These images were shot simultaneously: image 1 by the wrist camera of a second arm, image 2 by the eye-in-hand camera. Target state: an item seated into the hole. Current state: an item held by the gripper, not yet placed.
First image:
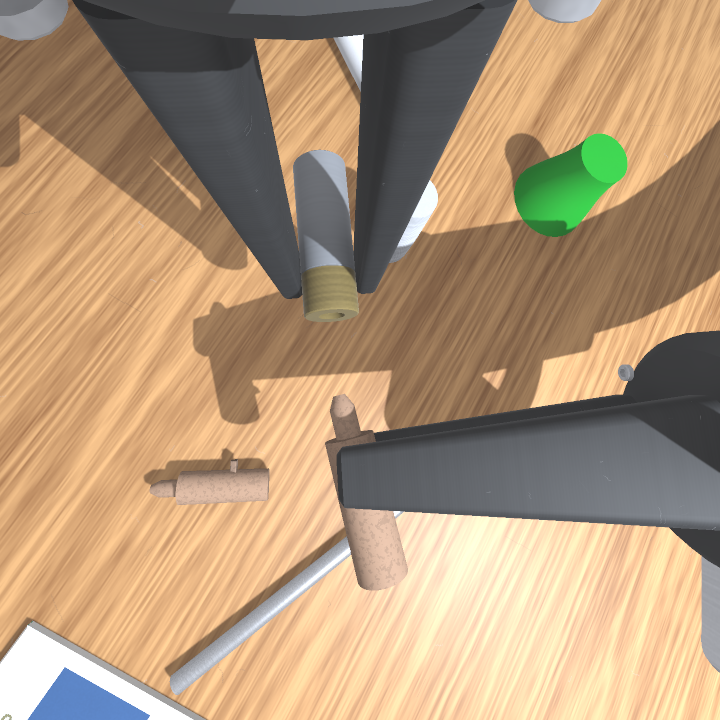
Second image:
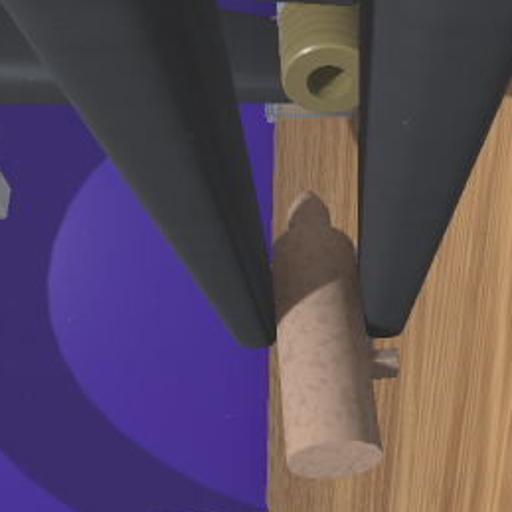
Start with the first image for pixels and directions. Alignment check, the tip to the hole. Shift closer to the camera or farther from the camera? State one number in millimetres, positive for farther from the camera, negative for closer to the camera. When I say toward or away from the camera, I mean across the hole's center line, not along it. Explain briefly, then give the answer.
The first image: tip at (338, 395), hole at (331, 316)
The second image: tip at (306, 198), hole at (328, 82)
Let g be the gap along the axis, d the offset away from the first image's camera, and s the offset to the right in the first image
s ≈ 0.1 mm
In the first image it looks 20.6 mm out along the axis: 0.97 g + 0.23 d = 20.6
In the second image it looks -5.1 mm across the axis (right is positive): 0.99 d + 0.13 s = -5.1
Solving: g = 22.5 mm, d = -5.2 mm
Answer: 5.2
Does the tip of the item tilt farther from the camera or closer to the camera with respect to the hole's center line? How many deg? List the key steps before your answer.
If it were straight, the item would be seen about 89° from end-on
It's seen about 90° from end-on
Its back end leans 90 - 89 = 1° farther from the camera, so its tip points closer to the camera
Answer: closer, 1°
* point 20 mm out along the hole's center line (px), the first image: (337, 386)
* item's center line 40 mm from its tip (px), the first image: (377, 552)
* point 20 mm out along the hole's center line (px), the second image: (337, 185)
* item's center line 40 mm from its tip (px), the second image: (331, 423)
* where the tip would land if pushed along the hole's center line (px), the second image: (298, 81)
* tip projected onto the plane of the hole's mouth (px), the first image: (331, 311)
